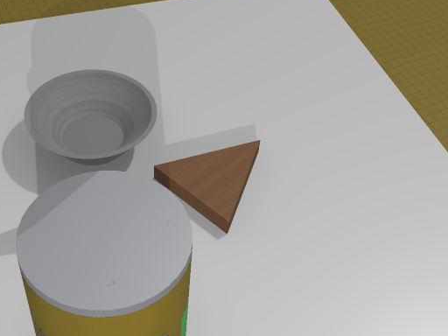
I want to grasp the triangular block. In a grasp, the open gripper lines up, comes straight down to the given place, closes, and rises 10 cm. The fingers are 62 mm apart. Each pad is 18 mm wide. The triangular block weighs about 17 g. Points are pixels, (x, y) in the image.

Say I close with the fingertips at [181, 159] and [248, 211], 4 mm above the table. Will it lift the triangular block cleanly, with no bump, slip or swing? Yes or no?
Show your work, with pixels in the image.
Way in: clear.
The fingers overlap it by 8 mm from their tips.
Width at the pads: 52 mm
Once gripped, the pads press on it about 25° from head-on.
Weight: about 17 g
Center of mass: [214, 180], 1 mm horizontally from the middle of where it's gripped
The pads can hold that.
Answer: Yes
